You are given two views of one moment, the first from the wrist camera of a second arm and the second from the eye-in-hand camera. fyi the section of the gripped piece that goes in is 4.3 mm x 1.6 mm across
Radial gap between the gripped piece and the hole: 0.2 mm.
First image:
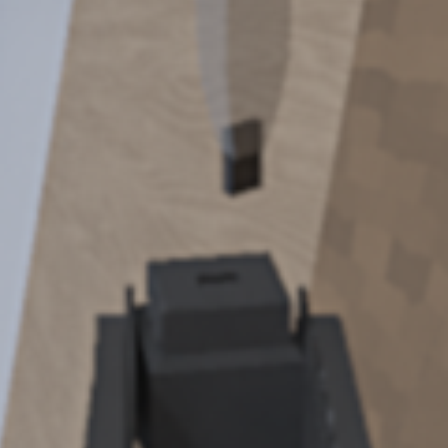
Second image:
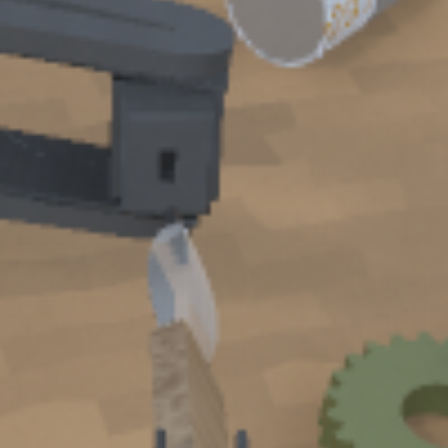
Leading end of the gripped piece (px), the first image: [242, 190]
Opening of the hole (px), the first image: [218, 278]
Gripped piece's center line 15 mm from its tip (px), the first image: [243, 61]
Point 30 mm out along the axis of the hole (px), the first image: [222, 22]
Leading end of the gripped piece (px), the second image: [176, 221]
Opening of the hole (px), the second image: [167, 165]
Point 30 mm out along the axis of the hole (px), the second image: [173, 278]
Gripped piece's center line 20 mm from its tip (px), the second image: [182, 297]
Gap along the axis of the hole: 10.1 mm
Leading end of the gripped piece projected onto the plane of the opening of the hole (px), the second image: [174, 185]
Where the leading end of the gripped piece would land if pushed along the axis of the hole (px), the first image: [240, 271]
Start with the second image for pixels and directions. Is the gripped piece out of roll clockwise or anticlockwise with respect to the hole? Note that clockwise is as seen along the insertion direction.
Anticlockwise
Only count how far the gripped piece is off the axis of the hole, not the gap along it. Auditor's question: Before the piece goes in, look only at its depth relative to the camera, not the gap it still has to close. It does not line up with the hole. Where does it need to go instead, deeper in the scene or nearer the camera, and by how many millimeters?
Nearer the camera, 2.8 mm
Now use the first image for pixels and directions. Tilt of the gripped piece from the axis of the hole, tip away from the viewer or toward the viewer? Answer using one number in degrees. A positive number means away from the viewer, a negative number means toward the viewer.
0
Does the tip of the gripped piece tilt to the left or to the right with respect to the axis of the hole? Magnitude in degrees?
Right, 1 degree
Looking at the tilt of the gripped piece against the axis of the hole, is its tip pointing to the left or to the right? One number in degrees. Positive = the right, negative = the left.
1
